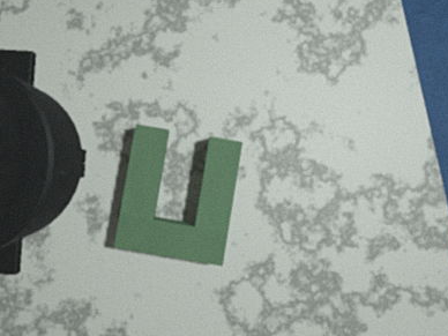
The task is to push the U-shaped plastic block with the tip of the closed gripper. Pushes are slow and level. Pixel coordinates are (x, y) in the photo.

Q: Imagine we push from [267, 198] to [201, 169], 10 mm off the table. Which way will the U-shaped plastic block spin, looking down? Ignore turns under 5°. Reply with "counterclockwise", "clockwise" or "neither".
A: counterclockwise

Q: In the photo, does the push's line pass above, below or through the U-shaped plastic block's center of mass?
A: Above it

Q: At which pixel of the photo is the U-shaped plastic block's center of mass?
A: [177, 199]

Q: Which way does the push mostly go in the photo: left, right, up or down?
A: left
